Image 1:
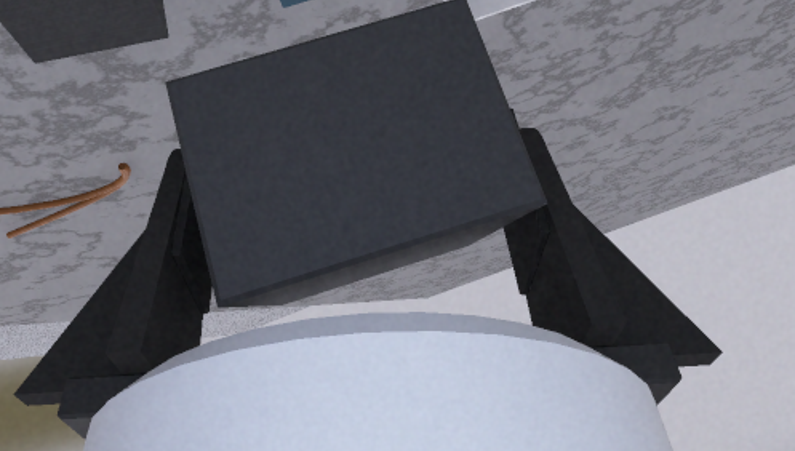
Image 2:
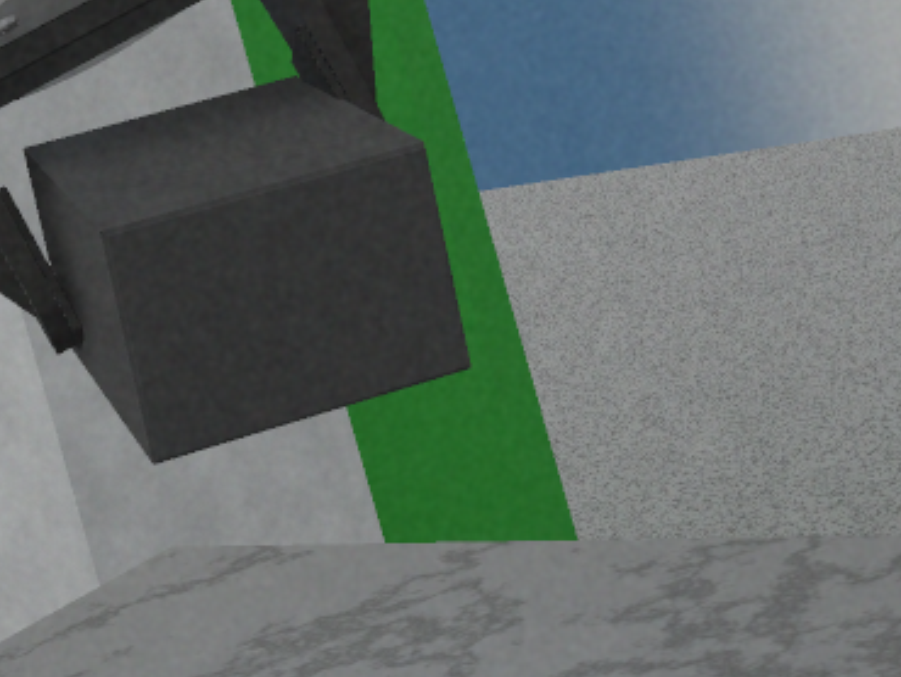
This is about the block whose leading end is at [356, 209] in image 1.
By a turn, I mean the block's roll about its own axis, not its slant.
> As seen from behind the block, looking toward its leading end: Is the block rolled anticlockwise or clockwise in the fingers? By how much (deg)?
14 degrees anticlockwise
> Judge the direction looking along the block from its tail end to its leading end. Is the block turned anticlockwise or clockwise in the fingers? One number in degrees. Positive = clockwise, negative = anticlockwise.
-14
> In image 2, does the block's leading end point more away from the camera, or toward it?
toward
